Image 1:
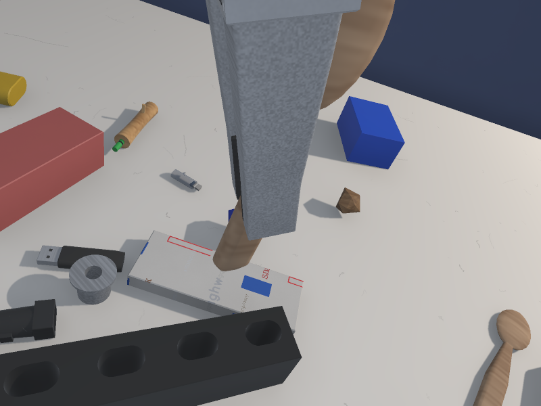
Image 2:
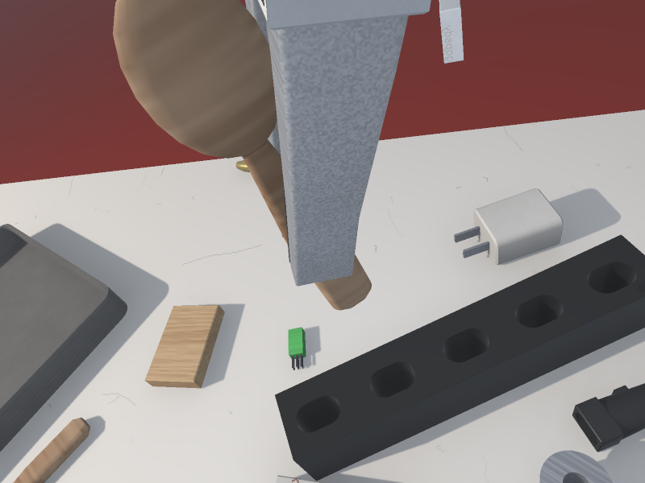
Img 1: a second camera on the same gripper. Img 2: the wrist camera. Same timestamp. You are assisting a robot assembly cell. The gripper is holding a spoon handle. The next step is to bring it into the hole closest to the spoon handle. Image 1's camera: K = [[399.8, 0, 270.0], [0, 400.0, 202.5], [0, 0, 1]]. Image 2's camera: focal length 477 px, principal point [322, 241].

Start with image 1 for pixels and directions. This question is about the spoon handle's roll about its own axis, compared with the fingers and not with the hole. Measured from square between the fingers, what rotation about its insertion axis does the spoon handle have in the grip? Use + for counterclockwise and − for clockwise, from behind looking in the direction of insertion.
11°
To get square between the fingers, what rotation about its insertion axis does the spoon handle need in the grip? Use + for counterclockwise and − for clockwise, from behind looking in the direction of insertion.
-11°
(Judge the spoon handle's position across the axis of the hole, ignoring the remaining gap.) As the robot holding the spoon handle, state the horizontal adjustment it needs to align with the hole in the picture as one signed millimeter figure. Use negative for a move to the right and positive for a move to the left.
+2 mm
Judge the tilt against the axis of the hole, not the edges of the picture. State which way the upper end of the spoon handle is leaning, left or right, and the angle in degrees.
Right, 5 degrees
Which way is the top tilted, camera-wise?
Away from the camera.
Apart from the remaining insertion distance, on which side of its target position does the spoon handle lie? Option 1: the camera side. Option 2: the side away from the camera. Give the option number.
2
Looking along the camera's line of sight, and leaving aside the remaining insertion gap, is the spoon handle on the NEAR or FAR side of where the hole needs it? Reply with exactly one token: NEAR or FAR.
FAR
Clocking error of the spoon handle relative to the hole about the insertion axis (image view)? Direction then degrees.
CCW 7 deg
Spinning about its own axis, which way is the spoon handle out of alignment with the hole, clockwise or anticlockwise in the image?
It's out anticlockwise.
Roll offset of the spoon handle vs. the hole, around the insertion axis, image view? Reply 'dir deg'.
ccw 7
